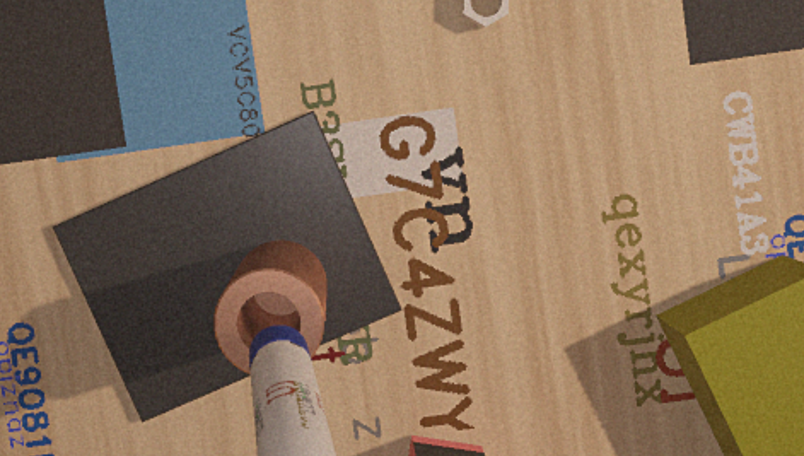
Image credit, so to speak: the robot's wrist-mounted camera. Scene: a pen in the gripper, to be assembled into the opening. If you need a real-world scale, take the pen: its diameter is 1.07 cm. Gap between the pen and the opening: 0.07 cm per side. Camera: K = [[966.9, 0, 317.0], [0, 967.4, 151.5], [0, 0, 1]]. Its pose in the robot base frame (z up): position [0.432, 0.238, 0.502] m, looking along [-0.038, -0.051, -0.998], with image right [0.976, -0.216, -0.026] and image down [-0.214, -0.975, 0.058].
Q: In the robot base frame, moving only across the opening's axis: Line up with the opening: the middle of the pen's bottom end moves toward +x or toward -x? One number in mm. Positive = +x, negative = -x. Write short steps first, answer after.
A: Move to the right ≈ -2.2 mm, along [0.98, -0.22, 0.00]
Move toward the bottom of the picture ≈ -3.4 mm, along [-0.22, -0.98, 0.00]
x: -2.2 × 0.98 + -3.4 × -0.22 = -1.4 mm
So: -1.4
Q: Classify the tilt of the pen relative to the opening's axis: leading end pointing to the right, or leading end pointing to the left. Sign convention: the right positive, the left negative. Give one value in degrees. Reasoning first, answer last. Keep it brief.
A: Leading end at (278, 351)
30 mm back along its center line: (290, 423)
If it were straight, that would be at (264, 404)
The difference has a component of 25.5 px to the right
At about 6.72 px/mm, that's 25.5 / 6.72 = 3.8 mm
Its rear end leans asin(3.8 / 30) = 7° that way, so its leading end points to the left
So: -7
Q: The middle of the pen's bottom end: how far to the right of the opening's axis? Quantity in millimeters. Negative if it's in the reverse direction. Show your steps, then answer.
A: Leading end at (278, 351), opening at (268, 323)
Gap along the axis ≈ 6.9 mm
Pushed straight in, it lands at (280, 341)
Its miss has a component of 11.9 px to the right
Scale that way ≈ 5.36 px/mm
Offset = 11.9 / 5.36 = 2.2 mm
So: 2.2
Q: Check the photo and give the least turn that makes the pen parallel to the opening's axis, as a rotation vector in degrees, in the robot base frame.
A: [-7, -6, 0]
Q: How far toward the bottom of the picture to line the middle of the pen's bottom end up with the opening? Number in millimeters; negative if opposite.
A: -3.4
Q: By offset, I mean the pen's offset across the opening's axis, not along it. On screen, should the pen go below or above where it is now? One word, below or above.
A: above
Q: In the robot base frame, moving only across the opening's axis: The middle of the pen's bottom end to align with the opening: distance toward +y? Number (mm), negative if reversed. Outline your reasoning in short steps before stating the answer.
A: Move to the right ≈ -2.2 mm, along [0.98, -0.22, 0.00]
Move toward the bottom of the picture ≈ -3.4 mm, along [-0.22, -0.98, 0.00]
y: -2.2 × -0.22 + -3.4 × -0.98 = 3.8 mm
So: 3.8
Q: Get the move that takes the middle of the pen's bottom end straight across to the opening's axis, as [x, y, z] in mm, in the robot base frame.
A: [-1.4, 3.8, 0.0]
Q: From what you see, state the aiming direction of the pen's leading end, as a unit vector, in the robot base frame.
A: [-0.10, 0.12, -0.99]
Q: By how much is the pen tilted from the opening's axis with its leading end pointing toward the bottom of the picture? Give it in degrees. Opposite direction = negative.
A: -6
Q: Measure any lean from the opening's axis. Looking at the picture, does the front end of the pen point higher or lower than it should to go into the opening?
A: higher
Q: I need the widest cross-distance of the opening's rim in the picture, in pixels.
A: 64
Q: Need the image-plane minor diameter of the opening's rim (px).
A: 63
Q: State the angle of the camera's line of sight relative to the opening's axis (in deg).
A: 14
